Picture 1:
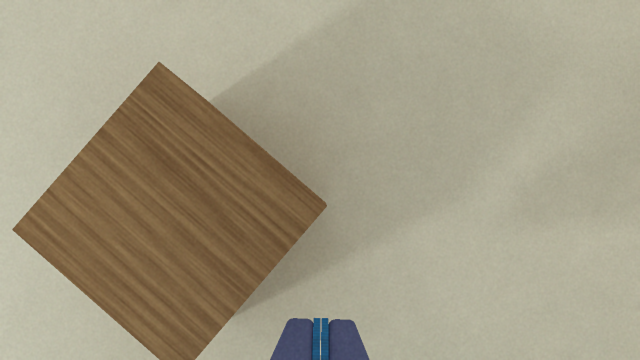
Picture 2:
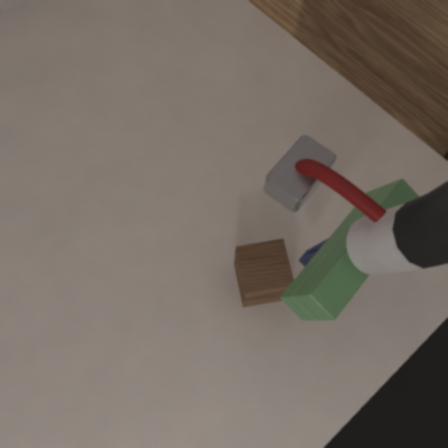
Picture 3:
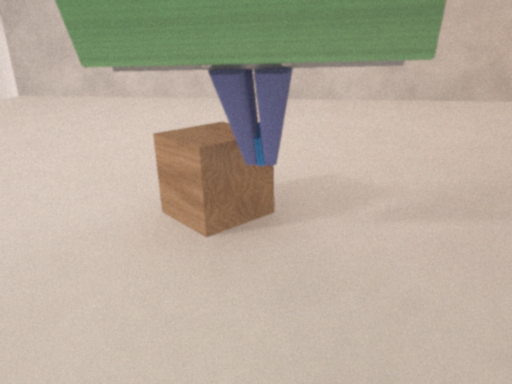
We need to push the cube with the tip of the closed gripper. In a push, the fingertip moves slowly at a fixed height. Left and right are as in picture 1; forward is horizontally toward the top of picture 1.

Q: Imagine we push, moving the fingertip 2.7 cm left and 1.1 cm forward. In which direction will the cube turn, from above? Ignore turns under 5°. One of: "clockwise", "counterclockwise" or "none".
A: clockwise
